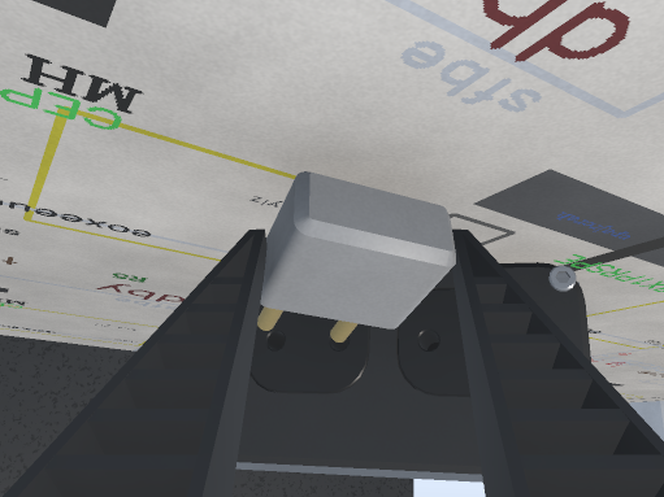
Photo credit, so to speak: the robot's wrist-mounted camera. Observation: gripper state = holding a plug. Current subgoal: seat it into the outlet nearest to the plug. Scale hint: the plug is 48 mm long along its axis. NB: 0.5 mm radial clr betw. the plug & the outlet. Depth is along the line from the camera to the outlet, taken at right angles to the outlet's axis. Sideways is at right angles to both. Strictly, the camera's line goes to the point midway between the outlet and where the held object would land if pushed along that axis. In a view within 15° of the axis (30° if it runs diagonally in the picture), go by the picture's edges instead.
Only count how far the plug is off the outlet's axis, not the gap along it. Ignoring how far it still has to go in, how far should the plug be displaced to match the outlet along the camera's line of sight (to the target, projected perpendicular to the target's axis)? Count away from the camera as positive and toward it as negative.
+6 mm

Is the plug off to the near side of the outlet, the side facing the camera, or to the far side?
near

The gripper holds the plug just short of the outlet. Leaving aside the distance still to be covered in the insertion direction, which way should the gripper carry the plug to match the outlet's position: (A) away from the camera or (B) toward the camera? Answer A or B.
A

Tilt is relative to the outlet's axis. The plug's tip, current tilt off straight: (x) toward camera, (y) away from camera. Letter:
y

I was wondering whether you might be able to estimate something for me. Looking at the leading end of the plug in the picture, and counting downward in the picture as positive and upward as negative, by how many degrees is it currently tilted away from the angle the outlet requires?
+33°

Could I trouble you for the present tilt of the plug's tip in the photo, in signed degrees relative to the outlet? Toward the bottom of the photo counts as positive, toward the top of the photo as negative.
+33°

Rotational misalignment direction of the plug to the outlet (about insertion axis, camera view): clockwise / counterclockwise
counterclockwise
